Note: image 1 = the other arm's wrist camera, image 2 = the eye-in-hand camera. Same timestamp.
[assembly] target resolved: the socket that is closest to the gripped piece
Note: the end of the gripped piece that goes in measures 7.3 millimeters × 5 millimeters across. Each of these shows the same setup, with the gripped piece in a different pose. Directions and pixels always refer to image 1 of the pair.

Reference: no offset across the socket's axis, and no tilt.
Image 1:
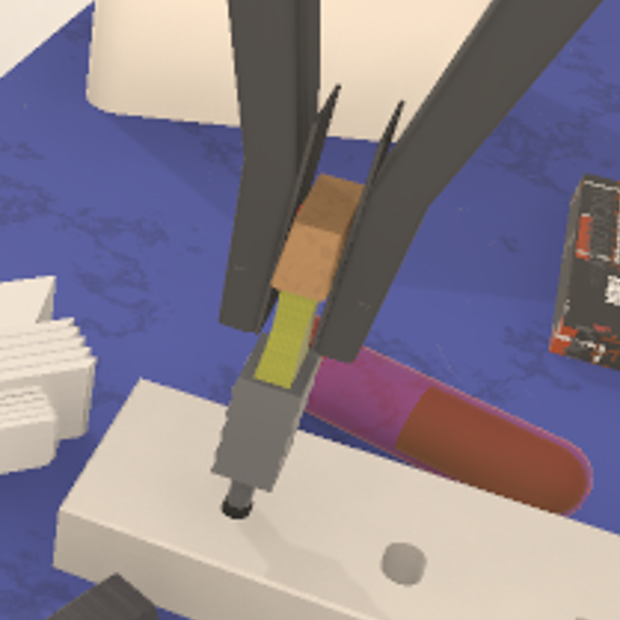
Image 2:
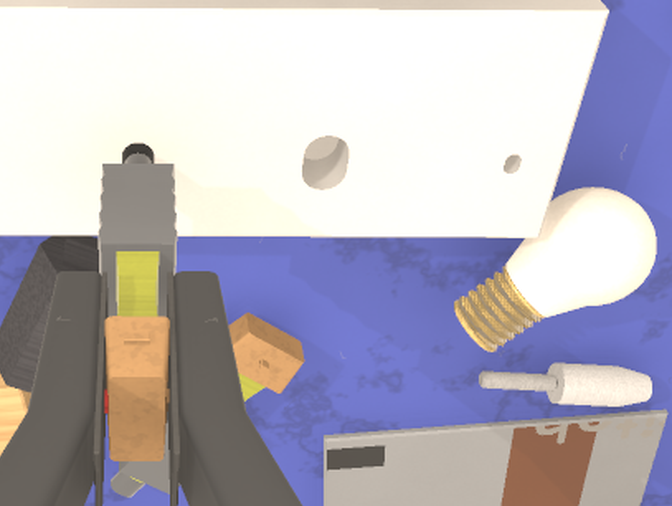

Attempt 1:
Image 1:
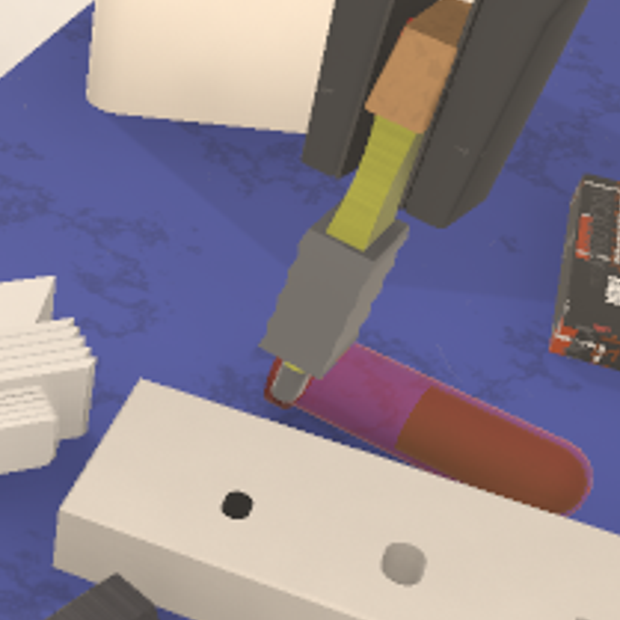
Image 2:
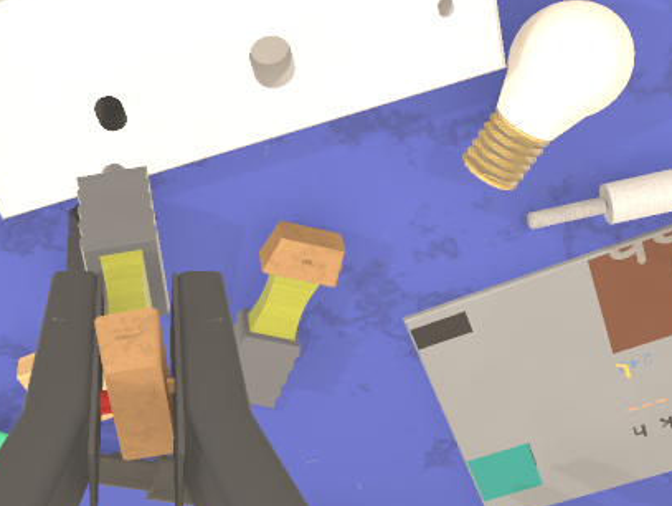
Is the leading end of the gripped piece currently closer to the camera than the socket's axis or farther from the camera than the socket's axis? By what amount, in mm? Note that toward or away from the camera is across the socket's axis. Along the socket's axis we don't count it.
1.6 mm farther
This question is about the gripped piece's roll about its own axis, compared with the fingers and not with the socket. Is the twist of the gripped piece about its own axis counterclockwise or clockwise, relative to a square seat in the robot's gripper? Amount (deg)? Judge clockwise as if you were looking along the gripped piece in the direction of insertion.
9 degrees counterclockwise
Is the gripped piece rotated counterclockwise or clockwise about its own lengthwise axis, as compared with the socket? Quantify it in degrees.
11 degrees clockwise
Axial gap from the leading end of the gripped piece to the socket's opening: 29.2 mm

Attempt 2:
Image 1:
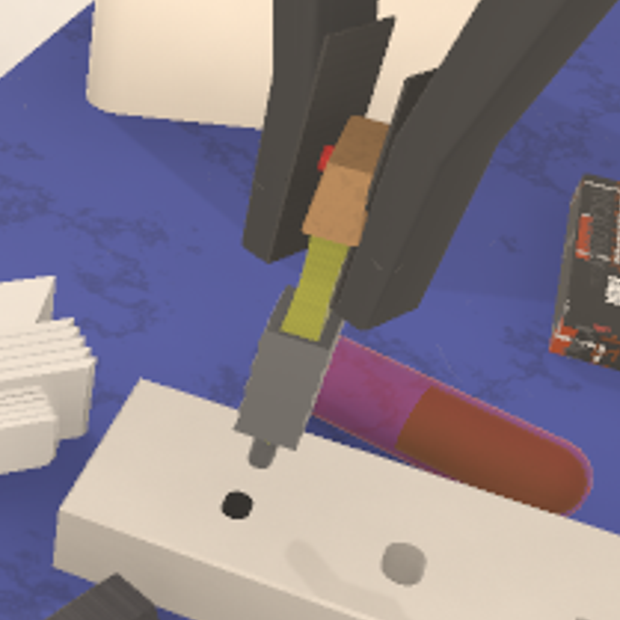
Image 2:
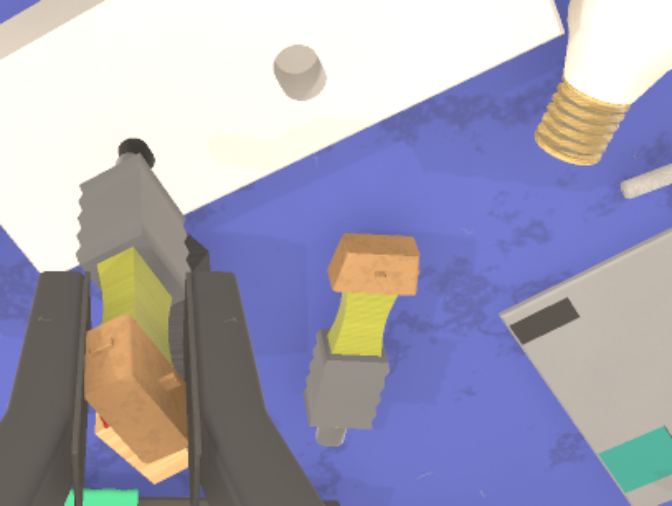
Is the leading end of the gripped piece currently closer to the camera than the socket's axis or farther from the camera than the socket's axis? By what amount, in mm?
3.7 mm farther
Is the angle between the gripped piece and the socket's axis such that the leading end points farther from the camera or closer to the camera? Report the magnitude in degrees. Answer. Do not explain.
1 degree farther
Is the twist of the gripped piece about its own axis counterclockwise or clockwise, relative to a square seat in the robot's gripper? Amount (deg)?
31 degrees counterclockwise
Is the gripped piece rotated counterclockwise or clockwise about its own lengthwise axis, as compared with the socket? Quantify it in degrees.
1 degree counterclockwise
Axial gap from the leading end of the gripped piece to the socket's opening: 10.8 mm

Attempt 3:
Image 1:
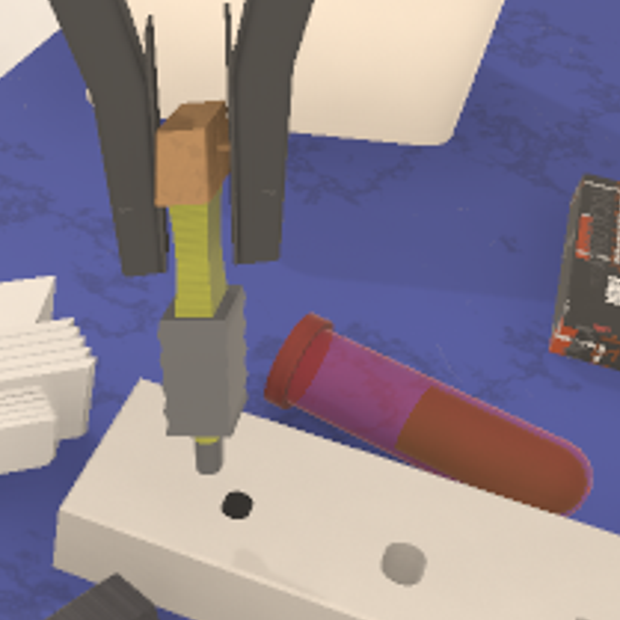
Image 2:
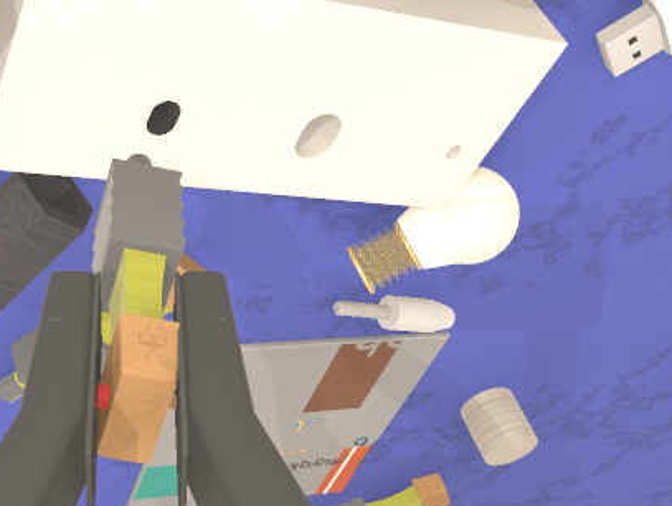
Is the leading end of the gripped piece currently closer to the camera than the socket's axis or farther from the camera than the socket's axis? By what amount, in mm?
2.9 mm closer
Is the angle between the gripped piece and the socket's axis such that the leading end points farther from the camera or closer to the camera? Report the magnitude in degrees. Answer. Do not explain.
9 degrees closer
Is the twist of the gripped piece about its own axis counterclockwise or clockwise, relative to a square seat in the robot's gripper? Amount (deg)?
13 degrees clockwise
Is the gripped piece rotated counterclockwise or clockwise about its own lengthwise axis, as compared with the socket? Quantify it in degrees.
5 degrees counterclockwise
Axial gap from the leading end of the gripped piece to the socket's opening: 11.1 mm
